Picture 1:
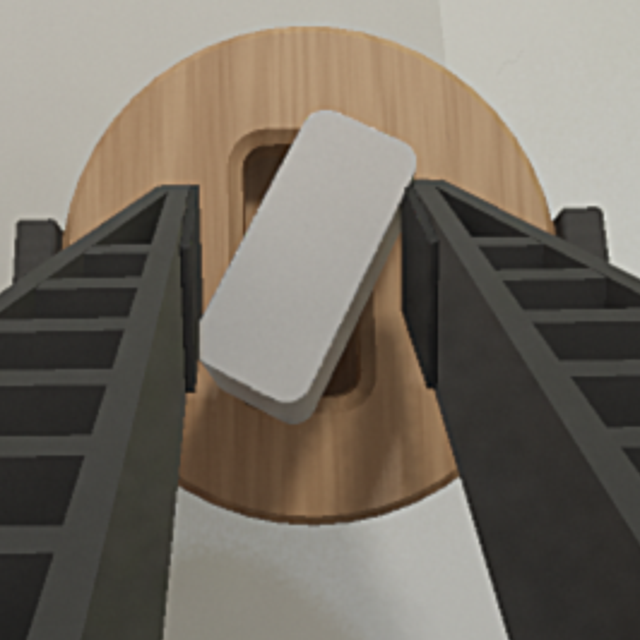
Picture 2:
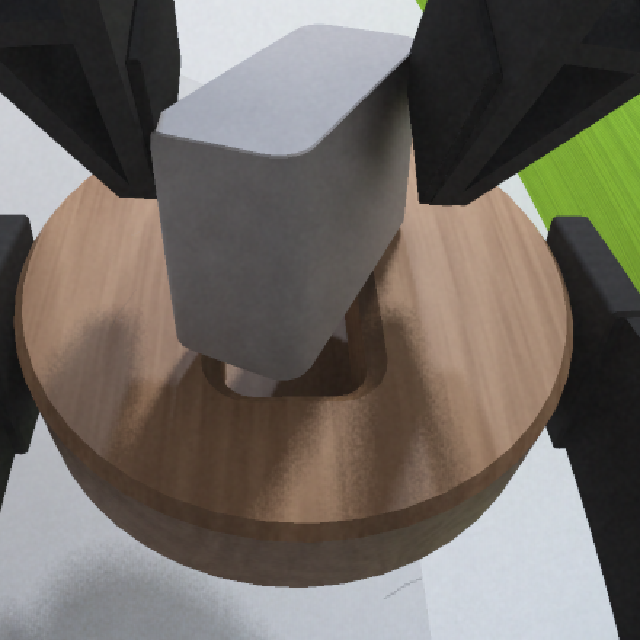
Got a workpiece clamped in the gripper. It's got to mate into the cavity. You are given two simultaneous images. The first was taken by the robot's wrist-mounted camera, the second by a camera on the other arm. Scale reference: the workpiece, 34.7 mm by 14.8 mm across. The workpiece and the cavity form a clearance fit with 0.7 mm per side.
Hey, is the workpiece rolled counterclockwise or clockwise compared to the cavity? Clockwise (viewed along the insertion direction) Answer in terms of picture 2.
clockwise

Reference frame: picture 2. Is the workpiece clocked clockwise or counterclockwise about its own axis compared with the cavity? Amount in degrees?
27.9° clockwise

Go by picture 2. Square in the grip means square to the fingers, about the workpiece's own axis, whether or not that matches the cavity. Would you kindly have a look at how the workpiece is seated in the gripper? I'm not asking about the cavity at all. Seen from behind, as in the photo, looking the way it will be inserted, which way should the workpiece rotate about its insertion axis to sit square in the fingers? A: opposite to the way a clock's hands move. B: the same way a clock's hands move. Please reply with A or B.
A

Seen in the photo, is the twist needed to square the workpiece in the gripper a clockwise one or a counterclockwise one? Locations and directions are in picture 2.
It's a counterclockwise twist.

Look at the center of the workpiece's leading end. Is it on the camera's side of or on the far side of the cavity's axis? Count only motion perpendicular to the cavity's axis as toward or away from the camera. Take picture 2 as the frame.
camera's side

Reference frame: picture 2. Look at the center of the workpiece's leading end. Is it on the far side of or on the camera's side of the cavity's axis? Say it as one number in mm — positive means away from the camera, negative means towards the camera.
-3

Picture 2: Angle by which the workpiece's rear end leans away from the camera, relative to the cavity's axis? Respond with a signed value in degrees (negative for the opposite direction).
8.5

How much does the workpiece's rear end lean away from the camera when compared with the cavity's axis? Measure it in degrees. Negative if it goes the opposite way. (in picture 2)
8.5
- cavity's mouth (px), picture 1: [300, 266]
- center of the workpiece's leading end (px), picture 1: [311, 291]
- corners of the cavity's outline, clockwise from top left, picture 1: [240, 142], [352, 139], [363, 397], [245, 399]
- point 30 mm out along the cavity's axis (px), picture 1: [302, 246]
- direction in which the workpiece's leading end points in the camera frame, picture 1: [0.09, 0.37, 0.93]
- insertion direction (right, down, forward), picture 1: [0.06, 0.22, 0.97]
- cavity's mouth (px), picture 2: [290, 263]
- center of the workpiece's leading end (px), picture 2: [303, 268]
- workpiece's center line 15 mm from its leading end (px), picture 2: [304, 151]
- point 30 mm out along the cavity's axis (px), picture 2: [300, 36]
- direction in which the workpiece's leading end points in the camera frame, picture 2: [0.03, 0.80, 0.60]
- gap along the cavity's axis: 3 mm
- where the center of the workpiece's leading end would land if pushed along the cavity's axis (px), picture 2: [302, 284]
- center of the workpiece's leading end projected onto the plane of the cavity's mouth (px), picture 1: [310, 292]
